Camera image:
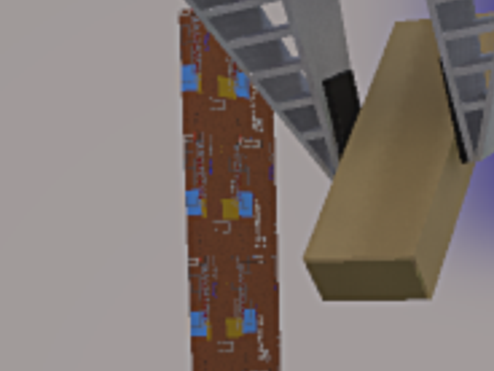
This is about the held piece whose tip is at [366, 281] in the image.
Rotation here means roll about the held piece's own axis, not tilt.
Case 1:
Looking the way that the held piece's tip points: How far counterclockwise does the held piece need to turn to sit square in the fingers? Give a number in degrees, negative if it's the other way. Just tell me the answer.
-6

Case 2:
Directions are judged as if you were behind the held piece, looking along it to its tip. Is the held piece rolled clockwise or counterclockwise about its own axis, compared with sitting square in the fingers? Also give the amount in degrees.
counterclockwise, 6°
